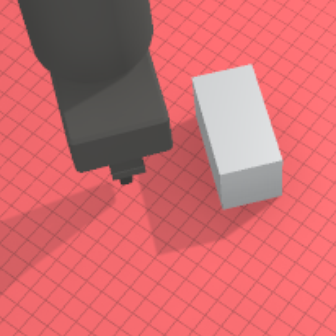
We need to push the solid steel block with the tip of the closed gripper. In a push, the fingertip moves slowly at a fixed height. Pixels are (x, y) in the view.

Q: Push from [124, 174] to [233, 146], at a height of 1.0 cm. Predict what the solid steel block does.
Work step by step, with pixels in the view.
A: In the view, it goes mostly right.
The center of mass is at [237, 136]. Projected to the push's height, it's at [237, 146].
The push's line passes through the center of mass.
Pushing right, through the center of mass, slides it with almost no turn.
Answer: It slides along with almost no turn.
